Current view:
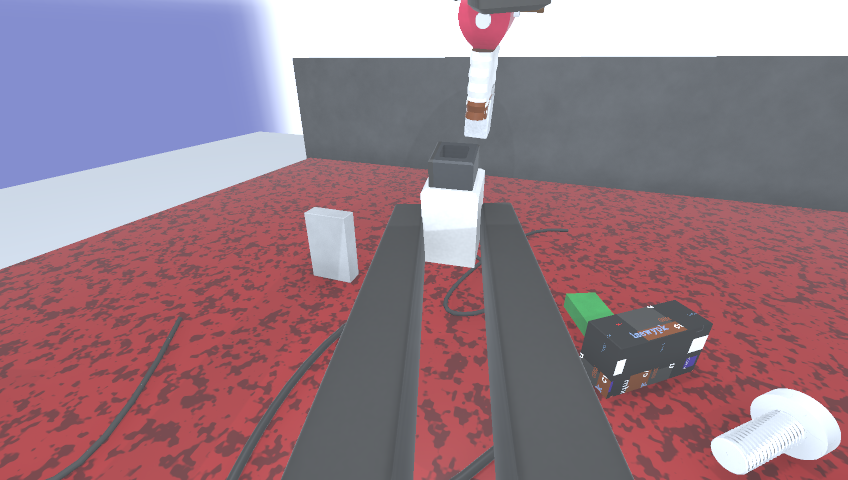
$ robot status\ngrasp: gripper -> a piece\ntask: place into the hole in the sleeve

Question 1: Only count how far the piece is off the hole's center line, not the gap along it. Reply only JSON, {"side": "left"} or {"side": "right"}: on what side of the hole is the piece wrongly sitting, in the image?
{"side": "right"}

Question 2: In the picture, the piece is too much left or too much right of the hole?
Too much right

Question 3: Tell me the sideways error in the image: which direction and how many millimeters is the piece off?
Right, 5 mm

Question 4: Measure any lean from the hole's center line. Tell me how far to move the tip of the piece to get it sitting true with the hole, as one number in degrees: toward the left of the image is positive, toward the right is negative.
-3°

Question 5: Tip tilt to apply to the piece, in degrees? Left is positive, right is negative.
-3°

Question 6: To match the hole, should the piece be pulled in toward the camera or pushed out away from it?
Pulled in

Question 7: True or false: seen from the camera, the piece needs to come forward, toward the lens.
True

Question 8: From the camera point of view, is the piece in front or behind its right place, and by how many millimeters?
Behind, 8 mm
